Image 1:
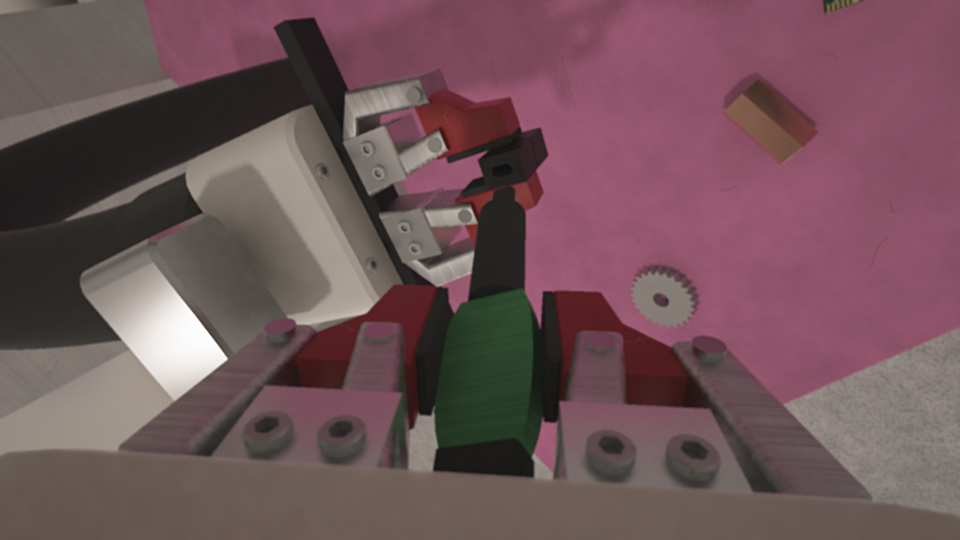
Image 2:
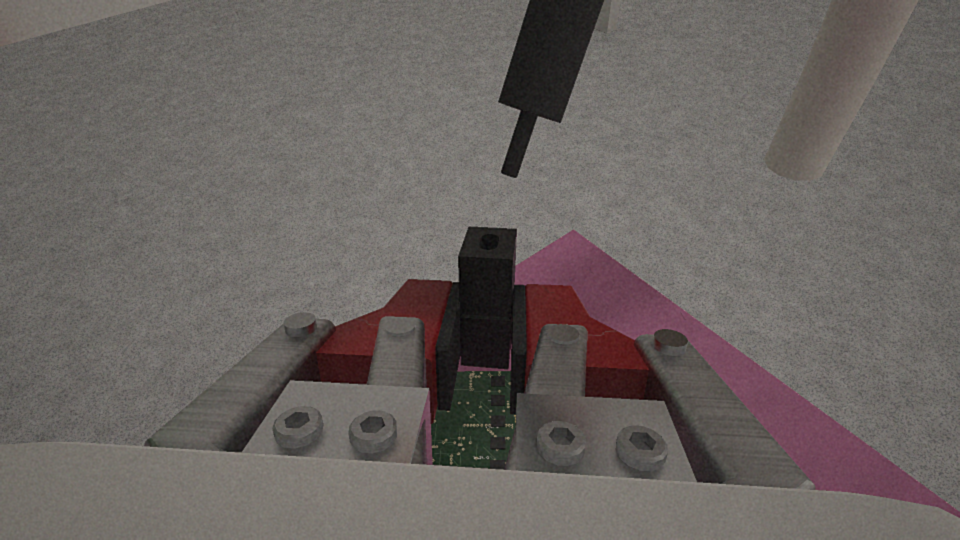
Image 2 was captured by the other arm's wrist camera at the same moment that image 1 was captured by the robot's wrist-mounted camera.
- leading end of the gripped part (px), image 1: [504, 192]
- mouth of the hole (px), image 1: [501, 170]
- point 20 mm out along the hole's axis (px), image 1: [474, 197]
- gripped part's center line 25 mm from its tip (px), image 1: [499, 256]
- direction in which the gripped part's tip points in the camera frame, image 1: [0.08, -0.68, 0.73]
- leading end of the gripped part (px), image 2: [508, 174]
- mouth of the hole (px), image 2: [489, 241]
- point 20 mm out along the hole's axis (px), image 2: [490, 125]
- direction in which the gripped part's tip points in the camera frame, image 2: [-0.30, 0.90, 0.30]
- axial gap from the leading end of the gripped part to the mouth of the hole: 11.0 mm
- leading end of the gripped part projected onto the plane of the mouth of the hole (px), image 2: [507, 233]
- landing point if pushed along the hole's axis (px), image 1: [517, 177]
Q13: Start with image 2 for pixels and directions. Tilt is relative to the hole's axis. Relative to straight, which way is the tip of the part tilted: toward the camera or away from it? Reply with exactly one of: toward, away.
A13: toward
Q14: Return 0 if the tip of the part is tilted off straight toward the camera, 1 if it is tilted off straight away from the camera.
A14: 0
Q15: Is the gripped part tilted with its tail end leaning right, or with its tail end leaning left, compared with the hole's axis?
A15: right
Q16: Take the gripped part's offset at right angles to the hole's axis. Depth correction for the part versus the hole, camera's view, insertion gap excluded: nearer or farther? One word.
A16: nearer
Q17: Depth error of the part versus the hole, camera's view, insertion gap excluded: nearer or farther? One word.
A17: farther
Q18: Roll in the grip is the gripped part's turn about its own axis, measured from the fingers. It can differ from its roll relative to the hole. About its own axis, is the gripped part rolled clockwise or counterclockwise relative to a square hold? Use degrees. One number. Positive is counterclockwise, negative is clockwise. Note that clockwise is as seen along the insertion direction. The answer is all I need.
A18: 21.6
